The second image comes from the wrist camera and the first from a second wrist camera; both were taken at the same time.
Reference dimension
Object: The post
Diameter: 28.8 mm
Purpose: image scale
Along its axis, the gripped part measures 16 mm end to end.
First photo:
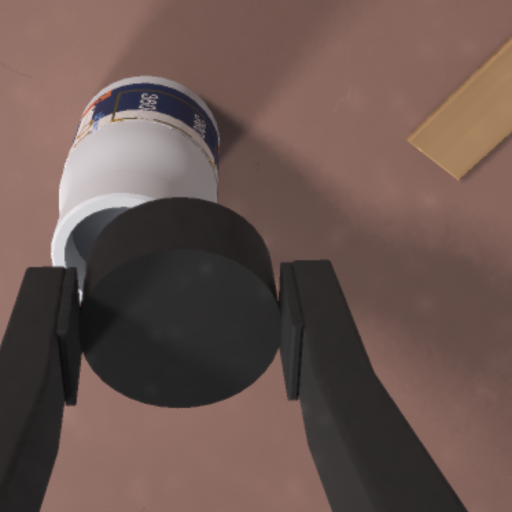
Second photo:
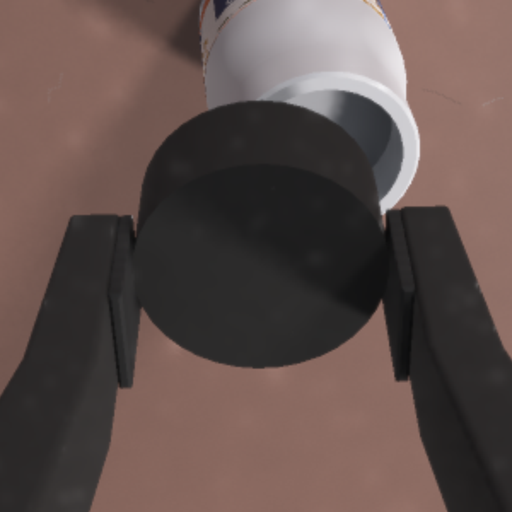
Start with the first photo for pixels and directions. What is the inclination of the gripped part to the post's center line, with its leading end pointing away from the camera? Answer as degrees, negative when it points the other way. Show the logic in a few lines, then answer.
Leading end at (178, 276)
10 mm back along its center line: (179, 310)
If it were straight, that would be at (175, 310)
The difference has a component of 0.6 px toward the camera
At about 4.62 px/mm, that's 0.6 / 4.62 = 0.1 mm
Its rear end leans asin(0.1 / 10) = 1° that way, so its leading end points away from the camera
Final answer: +1
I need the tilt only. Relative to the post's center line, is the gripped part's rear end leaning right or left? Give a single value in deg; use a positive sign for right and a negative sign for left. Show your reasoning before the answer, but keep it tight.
Leading end at (178, 276)
10 mm back along its center line: (179, 310)
If it were straight, that would be at (175, 310)
The difference has a component of 4.2 px right
At about 5.86 px/mm, that's 4.2 / 5.86 = 0.7 mm
Its rear end leans asin(0.7 / 10) = 4° that way, so its leading end points left
Final answer: +4
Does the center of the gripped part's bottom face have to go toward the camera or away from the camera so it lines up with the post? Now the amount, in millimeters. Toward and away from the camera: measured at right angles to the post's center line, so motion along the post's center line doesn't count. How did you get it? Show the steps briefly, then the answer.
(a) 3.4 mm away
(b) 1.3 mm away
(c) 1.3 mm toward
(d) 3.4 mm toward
The first photo: leading end at (178, 276), post at (126, 260)
The second photo: leading end at (259, 202), post at (324, 160)
Let g be the gap along the axis, d the offset away from the first photo's camera, and s the offset to the right in the first photo
s ≈ 9.9 mm
In the first photo it looks 1.1 mm out along the axis: 0.58 g + 0.81 d - 0.04 s = 1.1
In the second photo it looks 3.5 mm out along the axis: 0.54 g - 0.78 d - 0.31 s = 3.5
Solving: g = 7.3 mm, d = -3.4 mm
Final answer: a
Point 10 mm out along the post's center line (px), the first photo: (120, 292)
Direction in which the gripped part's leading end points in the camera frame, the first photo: [-0.01, -0.55, 0.83]
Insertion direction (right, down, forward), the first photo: [0.06, -0.55, 0.83]
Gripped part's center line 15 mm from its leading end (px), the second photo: (260, 266)
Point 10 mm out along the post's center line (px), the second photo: (333, 197)
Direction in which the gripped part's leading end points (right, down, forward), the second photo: [-0.01, -0.55, 0.83]
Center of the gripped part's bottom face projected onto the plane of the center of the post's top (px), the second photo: (254, 174)
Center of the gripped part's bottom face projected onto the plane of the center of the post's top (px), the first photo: (181, 253)
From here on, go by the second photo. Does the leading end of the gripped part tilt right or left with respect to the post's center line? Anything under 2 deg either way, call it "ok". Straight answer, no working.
Right
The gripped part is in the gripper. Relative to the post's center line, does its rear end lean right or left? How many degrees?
Left, 4 deg
